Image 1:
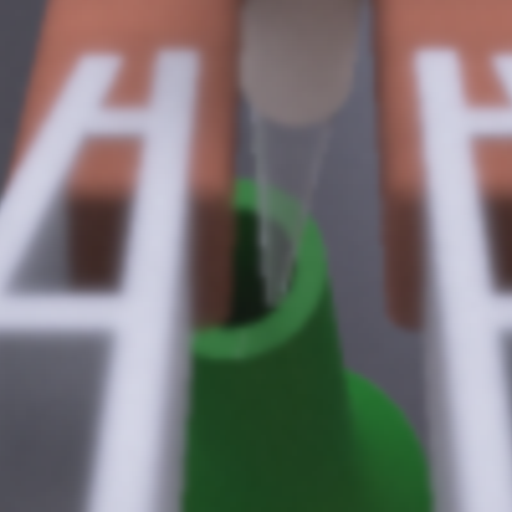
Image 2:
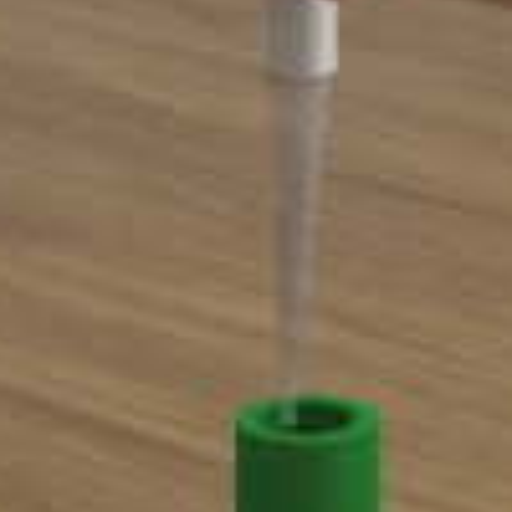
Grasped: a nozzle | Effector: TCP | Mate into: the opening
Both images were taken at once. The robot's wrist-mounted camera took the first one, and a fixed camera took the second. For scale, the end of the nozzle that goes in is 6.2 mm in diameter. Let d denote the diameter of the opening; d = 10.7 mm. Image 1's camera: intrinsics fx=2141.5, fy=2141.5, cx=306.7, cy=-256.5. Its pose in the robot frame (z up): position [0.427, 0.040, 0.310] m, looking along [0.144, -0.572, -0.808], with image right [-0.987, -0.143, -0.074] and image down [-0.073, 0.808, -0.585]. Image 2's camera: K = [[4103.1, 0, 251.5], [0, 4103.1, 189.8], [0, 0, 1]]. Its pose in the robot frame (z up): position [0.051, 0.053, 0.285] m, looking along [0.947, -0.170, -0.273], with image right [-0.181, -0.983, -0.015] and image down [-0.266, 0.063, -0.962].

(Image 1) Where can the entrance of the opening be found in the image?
[231, 266]

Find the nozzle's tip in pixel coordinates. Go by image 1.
[274, 301]

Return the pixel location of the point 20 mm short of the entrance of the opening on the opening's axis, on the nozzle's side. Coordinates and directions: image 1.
[204, 163]

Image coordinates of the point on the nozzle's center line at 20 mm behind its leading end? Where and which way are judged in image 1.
[284, 199]

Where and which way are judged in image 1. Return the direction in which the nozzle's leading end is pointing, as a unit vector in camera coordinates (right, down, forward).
[-0.05, 0.58, 0.81]

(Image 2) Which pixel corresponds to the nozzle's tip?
[287, 422]

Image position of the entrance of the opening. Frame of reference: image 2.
[307, 418]

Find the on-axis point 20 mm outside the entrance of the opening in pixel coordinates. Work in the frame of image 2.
[305, 237]

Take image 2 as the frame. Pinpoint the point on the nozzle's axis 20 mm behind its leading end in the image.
[292, 248]

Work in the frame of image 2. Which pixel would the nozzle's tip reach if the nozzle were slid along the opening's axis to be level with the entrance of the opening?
[287, 432]

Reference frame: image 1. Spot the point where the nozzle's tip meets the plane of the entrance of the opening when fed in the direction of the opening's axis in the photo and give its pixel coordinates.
[275, 306]

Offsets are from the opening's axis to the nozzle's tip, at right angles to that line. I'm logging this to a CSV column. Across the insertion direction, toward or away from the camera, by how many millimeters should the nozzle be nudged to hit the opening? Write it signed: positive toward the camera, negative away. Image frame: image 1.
-4.2

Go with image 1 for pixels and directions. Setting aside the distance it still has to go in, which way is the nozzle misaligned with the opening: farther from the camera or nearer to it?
Nearer

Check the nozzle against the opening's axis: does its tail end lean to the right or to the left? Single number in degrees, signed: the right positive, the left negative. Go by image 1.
+7

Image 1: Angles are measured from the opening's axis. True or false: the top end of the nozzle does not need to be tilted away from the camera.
False

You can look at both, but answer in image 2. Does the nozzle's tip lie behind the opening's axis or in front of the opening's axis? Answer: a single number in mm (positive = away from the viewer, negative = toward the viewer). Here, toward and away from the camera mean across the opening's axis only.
-4.6
